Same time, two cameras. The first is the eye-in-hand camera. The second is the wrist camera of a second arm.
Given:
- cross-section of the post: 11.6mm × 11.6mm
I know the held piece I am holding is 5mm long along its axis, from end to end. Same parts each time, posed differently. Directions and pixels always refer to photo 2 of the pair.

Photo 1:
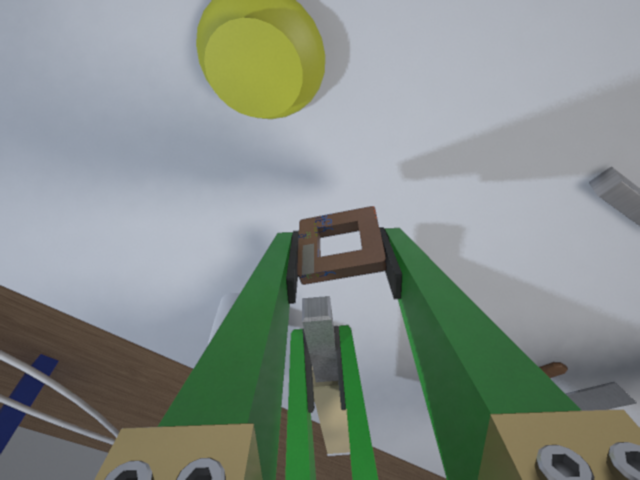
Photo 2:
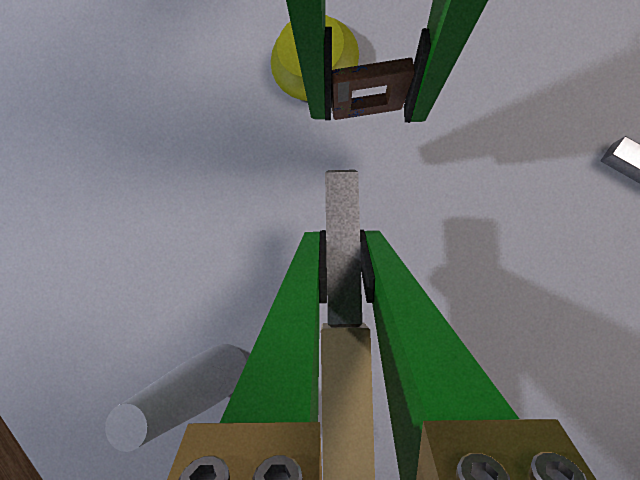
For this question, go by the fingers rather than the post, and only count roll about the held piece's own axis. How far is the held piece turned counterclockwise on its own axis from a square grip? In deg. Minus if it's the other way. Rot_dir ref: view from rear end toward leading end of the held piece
0
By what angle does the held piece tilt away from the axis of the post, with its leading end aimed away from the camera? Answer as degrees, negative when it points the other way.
-2
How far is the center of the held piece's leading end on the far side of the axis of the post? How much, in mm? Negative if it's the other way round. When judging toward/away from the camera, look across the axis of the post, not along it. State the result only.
3.3
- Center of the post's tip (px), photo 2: (341, 173)
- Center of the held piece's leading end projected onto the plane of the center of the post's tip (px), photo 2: (373, 174)
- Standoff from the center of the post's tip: 29.7 mm

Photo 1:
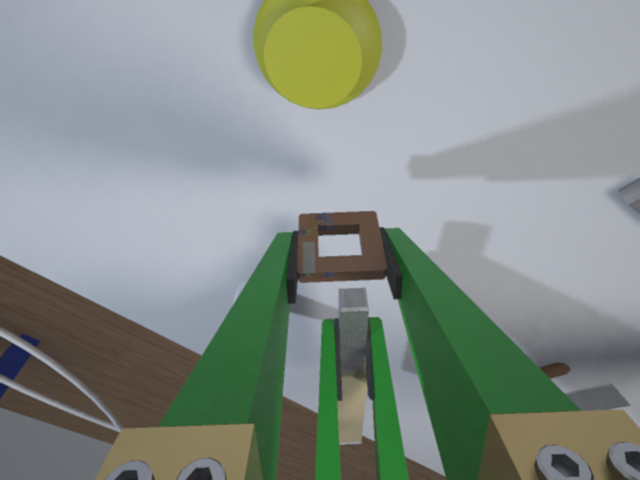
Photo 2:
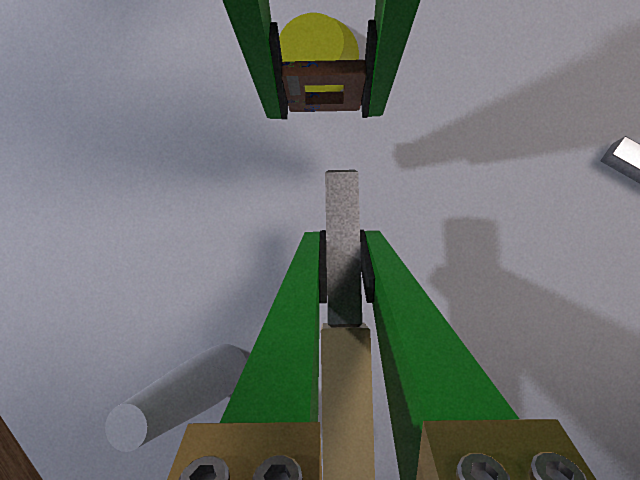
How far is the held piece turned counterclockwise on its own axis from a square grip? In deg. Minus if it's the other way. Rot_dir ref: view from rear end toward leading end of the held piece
0
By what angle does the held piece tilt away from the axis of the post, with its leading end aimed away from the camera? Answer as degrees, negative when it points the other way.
0
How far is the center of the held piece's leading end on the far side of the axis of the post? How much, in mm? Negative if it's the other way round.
-0.8
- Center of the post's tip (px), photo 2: (341, 173)
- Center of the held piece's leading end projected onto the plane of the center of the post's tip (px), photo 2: (325, 173)
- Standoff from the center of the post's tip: 29.7 mm

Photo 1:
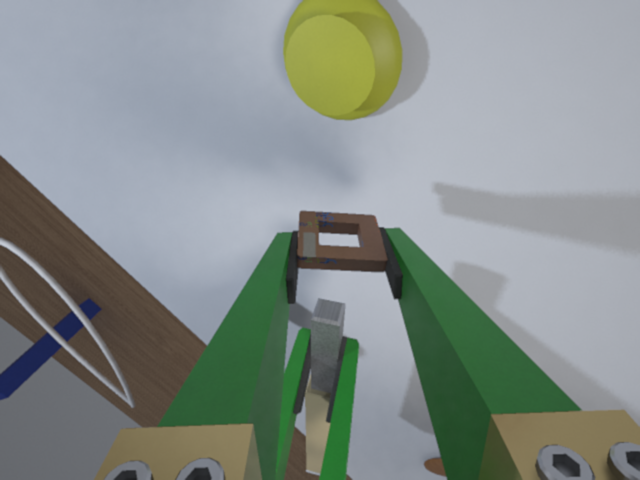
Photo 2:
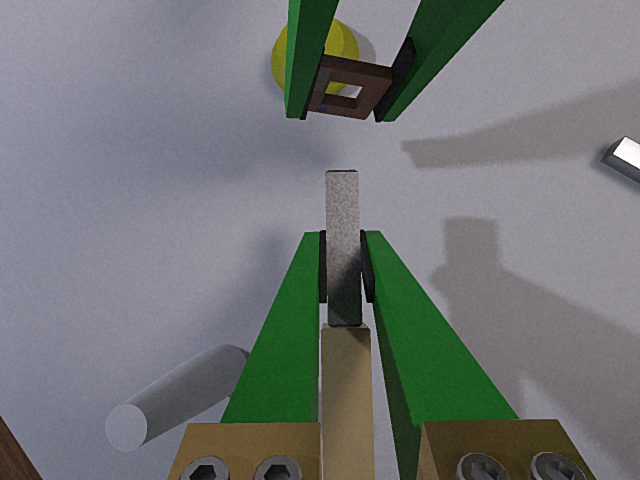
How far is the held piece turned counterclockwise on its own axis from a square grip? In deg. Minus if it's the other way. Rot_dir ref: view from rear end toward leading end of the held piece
1
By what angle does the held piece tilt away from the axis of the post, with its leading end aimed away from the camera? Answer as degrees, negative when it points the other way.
-7
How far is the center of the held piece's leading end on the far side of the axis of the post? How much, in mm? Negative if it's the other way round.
3.6
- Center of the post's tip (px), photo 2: (341, 173)
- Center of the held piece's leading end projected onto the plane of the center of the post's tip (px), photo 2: (345, 175)
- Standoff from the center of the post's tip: 31.3 mm
